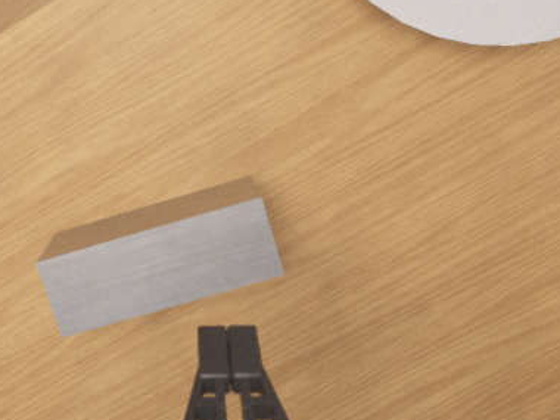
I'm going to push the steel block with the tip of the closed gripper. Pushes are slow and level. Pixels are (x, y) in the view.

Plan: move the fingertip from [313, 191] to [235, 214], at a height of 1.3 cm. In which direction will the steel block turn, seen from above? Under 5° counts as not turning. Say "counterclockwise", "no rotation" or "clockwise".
no rotation
